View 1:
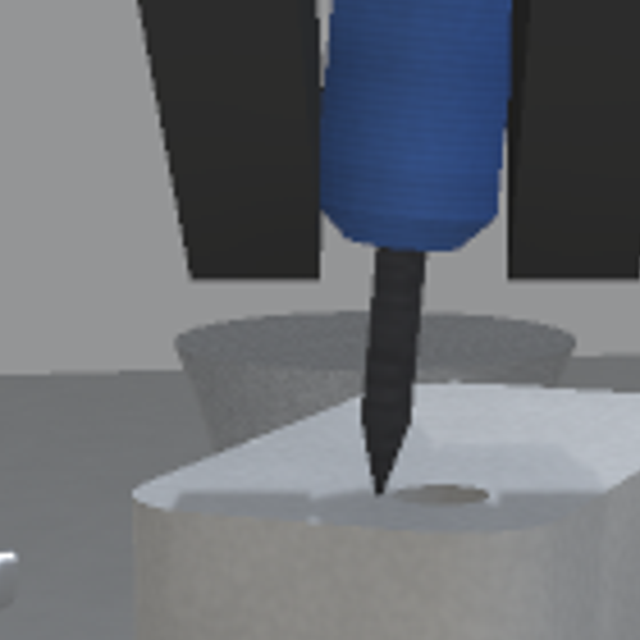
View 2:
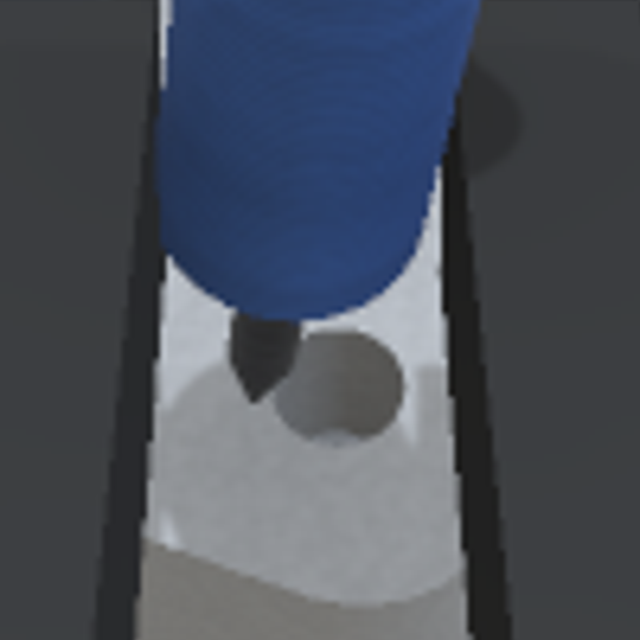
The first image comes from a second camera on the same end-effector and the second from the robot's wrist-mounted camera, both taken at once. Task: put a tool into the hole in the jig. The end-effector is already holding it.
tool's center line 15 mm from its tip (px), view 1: [402, 244]

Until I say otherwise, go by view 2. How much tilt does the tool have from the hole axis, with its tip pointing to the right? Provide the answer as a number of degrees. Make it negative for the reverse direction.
-5.3

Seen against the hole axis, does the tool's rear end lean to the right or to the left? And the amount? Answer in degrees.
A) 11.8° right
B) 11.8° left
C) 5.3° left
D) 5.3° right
D
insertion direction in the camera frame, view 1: [0.00, 0.99, 0.13]
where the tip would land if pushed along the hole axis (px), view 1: [378, 497]
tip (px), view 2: [254, 400]
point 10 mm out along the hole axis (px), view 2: [340, 277]
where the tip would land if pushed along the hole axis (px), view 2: [254, 401]
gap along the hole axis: 0.2 mm
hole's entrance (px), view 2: [338, 386]
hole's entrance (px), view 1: [440, 494]
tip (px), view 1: [378, 494]

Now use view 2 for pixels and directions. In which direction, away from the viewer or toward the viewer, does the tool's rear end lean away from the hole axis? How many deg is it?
away, 0.3°
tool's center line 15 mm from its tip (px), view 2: [284, 229]
